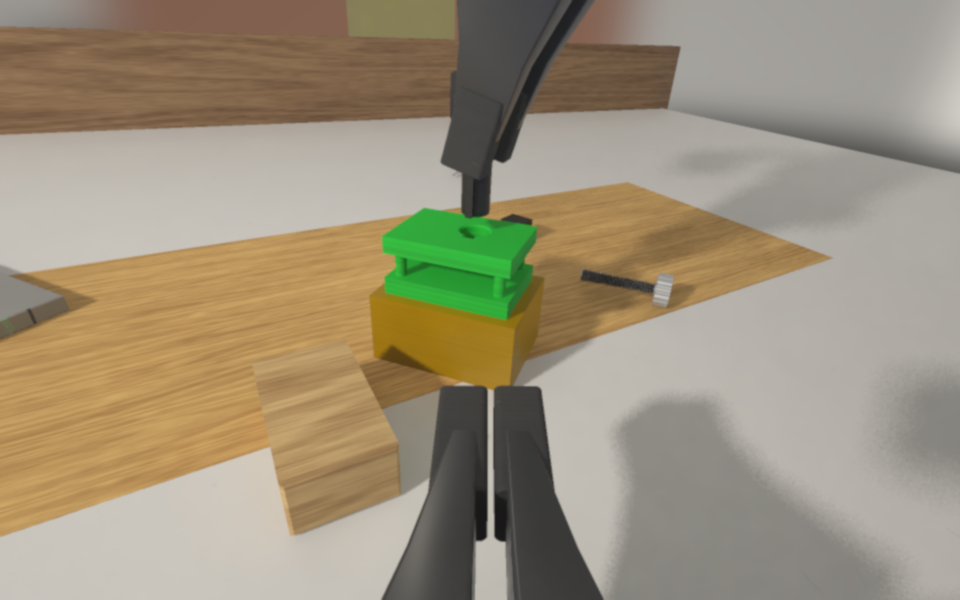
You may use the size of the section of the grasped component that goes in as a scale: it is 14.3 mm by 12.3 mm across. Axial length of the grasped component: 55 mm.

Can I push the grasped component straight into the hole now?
Yes. It's lined up and straight, so slide it straight in.

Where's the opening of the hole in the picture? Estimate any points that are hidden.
(475, 230)

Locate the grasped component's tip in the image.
(475, 212)

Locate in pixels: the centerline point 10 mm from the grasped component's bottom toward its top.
(476, 189)

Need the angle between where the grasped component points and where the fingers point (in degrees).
15°

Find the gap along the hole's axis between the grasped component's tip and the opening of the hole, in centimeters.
0.8 cm

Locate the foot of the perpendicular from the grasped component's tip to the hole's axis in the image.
(475, 212)

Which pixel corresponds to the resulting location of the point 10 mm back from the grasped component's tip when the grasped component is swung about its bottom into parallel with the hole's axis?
(476, 189)

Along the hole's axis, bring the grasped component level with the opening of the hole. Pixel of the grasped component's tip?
(474, 230)
